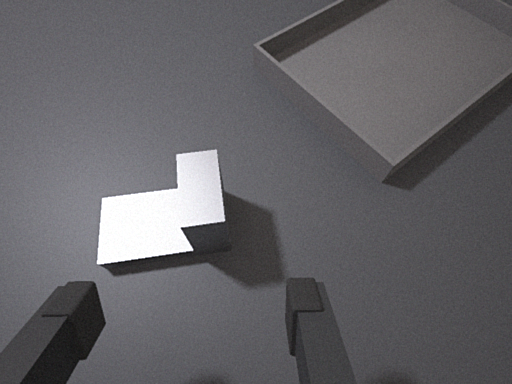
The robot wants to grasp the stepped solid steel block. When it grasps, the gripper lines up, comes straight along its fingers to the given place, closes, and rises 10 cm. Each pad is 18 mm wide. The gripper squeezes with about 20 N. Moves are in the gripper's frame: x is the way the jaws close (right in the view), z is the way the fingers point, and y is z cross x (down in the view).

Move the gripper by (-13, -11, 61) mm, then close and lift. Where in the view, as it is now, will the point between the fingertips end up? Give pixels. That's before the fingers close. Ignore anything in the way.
(187, 206)

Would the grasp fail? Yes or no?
No
